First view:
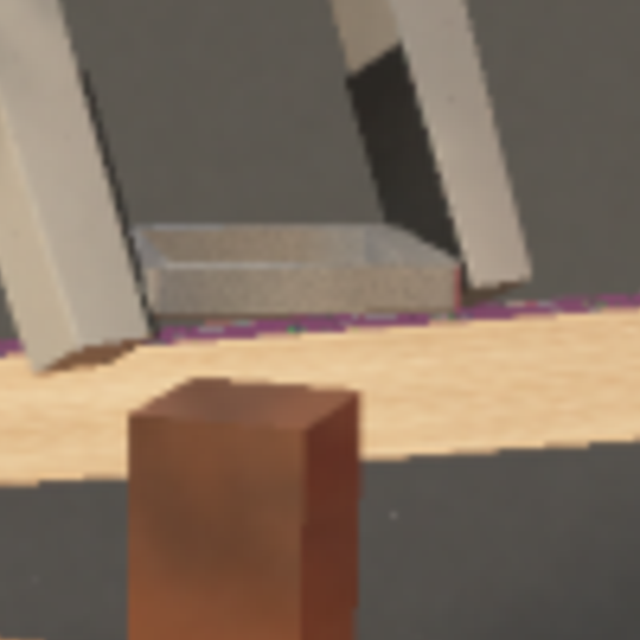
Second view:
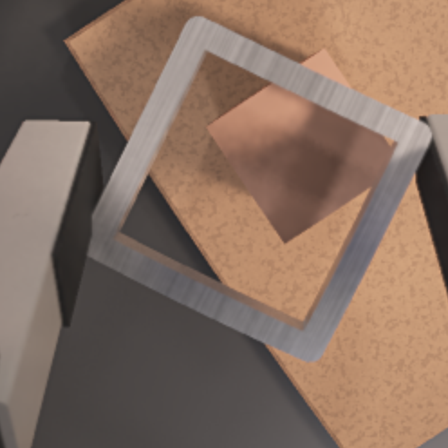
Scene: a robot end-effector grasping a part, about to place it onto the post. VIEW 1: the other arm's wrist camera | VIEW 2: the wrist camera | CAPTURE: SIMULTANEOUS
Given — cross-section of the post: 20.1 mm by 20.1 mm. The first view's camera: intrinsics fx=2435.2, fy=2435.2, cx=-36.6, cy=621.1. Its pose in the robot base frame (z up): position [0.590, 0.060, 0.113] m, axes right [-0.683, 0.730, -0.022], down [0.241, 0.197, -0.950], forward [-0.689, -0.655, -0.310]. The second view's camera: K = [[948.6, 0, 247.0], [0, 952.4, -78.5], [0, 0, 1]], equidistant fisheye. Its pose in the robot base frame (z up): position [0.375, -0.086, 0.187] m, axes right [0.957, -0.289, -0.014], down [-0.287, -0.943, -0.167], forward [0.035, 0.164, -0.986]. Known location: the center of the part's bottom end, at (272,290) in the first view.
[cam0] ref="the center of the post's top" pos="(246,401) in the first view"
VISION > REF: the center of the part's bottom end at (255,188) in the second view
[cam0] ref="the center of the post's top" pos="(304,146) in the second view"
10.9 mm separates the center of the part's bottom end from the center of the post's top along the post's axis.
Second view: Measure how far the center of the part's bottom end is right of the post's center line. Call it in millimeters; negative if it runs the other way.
-6.8

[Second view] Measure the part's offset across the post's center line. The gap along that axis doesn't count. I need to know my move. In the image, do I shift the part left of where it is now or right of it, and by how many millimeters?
Right of it, 6.8 mm

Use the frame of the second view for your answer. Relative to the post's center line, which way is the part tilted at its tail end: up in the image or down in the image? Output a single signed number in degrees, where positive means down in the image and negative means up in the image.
1

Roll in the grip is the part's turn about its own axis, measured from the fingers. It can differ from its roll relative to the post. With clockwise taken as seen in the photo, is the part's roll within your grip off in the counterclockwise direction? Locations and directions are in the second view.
No

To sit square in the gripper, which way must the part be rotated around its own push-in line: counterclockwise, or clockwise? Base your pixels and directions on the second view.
It must be rotated counterclockwise, by 27 degrees.

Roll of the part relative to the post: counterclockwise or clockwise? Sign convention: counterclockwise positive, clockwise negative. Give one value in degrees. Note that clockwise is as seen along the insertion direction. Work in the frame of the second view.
31

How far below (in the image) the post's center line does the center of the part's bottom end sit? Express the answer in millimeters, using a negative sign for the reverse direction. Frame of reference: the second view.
4.6

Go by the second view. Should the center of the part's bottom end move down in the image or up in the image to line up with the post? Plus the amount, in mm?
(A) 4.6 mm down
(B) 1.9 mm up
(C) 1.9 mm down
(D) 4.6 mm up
D

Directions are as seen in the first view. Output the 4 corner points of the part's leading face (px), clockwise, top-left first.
(102,269), (386,265), (463,313), (143,318)

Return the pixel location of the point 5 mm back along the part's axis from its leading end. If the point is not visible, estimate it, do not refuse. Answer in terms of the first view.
(274,245)

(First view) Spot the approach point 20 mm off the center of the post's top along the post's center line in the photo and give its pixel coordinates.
(249,219)

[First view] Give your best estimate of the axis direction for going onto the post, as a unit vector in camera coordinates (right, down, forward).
[0.02, 0.95, 0.31]

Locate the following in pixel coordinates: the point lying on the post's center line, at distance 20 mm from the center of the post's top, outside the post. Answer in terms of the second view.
(312,158)

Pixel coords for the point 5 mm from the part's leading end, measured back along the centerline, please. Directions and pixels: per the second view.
(254,193)

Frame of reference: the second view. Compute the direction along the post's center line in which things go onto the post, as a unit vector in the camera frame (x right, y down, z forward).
[0.01, 0.17, 0.99]

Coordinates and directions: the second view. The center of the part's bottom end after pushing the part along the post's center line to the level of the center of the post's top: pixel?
(256,179)

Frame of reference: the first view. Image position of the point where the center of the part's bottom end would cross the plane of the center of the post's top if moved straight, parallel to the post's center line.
(271,386)
